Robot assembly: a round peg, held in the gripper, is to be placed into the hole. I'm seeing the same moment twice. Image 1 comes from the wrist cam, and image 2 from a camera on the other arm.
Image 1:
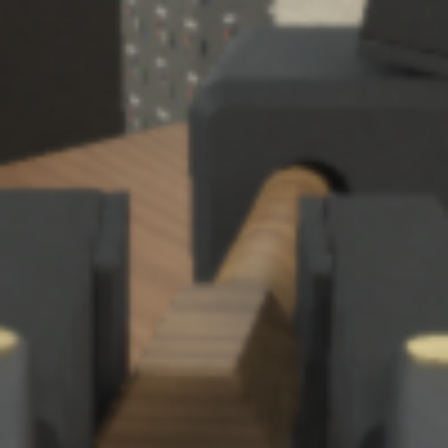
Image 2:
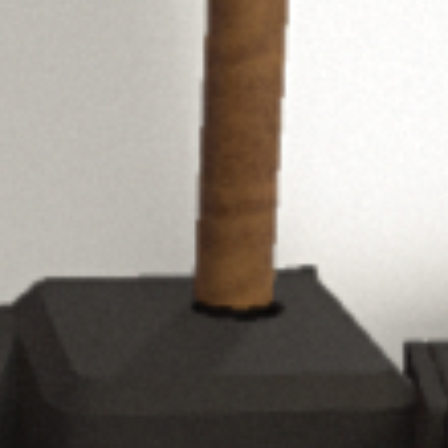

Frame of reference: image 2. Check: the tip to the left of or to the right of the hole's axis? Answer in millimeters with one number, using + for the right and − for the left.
-0.4

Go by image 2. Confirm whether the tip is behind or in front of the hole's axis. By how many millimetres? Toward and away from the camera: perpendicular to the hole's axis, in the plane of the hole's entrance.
Behind, 1.2 mm
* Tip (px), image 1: (296, 202)
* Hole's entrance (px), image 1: (309, 200)
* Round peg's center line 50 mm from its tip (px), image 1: (223, 365)
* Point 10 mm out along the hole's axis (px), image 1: (299, 227)
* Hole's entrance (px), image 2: (236, 306)
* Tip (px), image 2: (232, 299)
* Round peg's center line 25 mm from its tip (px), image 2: (247, 12)
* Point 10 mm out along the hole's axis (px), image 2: (242, 194)
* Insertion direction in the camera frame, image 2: [-0.05, 0.94, 0.33]
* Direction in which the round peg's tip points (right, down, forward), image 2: [-0.04, 0.95, 0.32]
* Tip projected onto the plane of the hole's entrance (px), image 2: (232, 302)
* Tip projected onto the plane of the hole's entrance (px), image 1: (296, 201)
